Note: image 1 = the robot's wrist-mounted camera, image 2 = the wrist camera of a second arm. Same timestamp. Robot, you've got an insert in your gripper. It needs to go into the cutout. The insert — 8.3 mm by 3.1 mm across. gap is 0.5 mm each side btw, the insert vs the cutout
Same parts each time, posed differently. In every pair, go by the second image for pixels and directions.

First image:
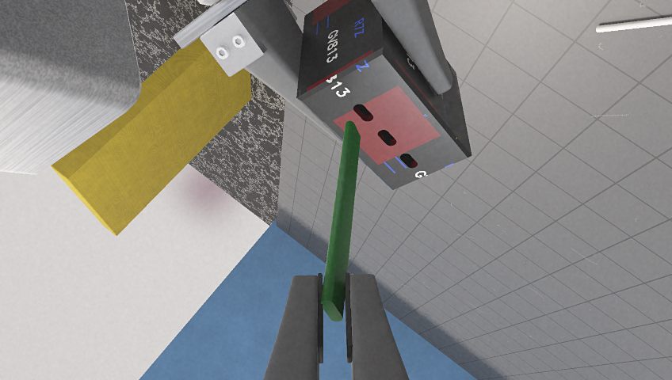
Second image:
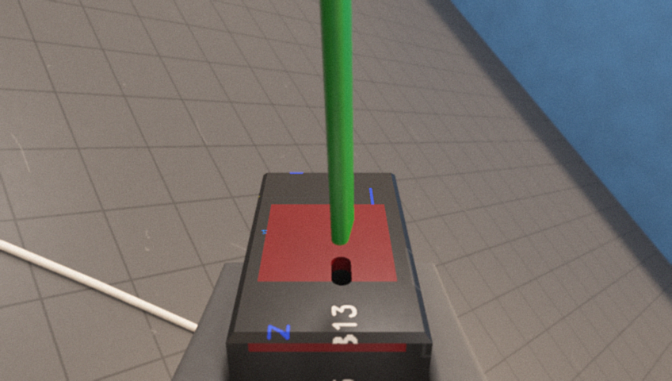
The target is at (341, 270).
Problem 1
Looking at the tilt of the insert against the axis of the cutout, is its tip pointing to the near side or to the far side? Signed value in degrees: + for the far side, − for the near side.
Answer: 10
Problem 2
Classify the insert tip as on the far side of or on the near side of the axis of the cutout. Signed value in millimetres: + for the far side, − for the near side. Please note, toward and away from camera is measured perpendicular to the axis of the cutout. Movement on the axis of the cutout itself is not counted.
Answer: -6.3
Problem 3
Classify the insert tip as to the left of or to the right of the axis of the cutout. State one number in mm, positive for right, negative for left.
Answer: 0.2
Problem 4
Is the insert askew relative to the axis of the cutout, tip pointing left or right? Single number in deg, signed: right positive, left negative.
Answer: 2
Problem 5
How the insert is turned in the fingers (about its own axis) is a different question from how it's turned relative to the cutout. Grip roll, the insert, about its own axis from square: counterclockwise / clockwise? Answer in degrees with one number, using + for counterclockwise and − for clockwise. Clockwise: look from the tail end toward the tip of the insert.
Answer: 23
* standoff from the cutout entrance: 14.2 mm

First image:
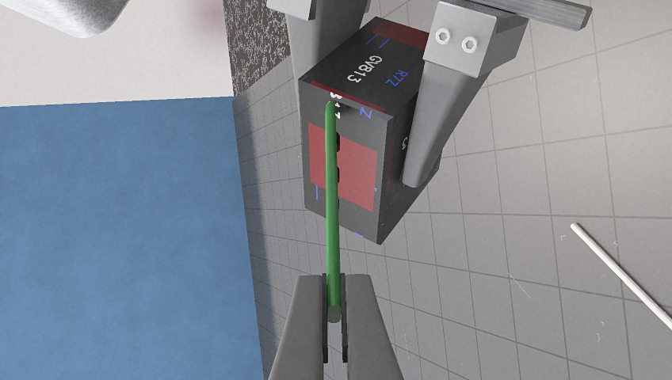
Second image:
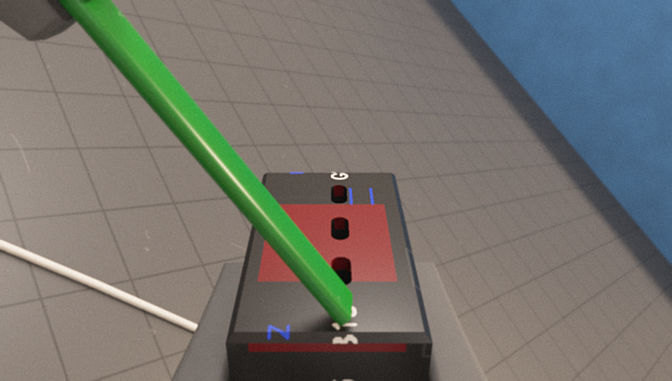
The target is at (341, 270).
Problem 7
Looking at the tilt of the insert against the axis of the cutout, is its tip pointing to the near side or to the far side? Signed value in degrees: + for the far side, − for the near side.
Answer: -2
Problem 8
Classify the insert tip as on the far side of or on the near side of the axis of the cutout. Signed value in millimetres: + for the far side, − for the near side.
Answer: -13.5
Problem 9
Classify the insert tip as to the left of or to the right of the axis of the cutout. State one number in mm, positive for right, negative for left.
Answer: 0.8
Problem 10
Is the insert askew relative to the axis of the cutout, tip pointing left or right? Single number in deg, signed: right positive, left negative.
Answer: 35
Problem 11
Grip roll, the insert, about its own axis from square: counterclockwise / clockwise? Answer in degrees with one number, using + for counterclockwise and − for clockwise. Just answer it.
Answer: -3
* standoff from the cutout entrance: 2.1 mm

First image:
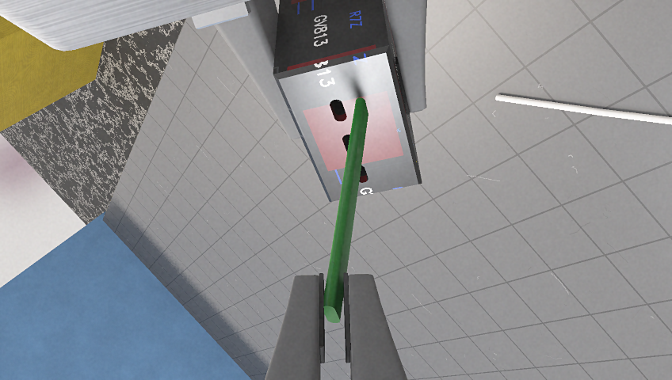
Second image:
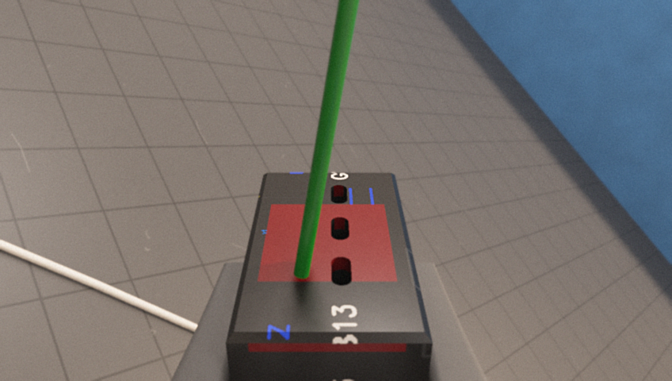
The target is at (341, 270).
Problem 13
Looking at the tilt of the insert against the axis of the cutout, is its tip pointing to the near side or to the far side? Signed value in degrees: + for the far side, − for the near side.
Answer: 0
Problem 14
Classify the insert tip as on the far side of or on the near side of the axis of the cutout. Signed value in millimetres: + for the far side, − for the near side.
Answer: 0.0
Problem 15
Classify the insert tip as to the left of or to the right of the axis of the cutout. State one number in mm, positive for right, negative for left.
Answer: -7.8
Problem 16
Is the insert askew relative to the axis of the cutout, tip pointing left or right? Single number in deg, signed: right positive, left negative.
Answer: -9
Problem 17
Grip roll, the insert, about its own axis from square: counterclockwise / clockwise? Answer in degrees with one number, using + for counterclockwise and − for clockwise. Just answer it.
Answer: 13
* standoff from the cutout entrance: 1.4 mm
